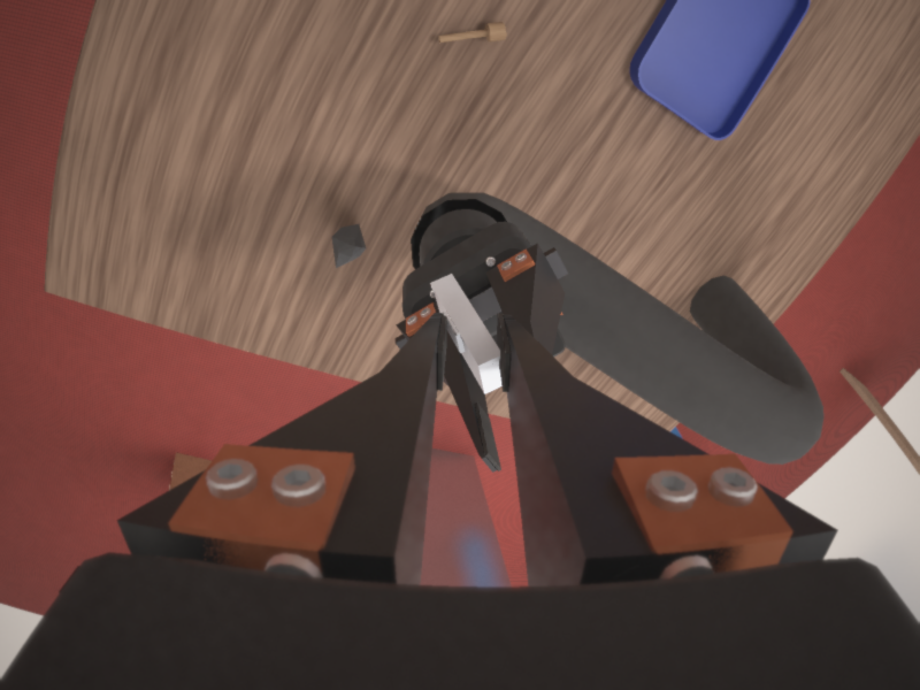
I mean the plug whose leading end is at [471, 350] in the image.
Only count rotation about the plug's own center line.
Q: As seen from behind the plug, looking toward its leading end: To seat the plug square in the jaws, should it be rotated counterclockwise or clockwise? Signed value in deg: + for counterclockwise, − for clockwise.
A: -26
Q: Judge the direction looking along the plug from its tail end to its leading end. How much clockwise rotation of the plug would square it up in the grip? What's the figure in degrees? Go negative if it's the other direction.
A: +26
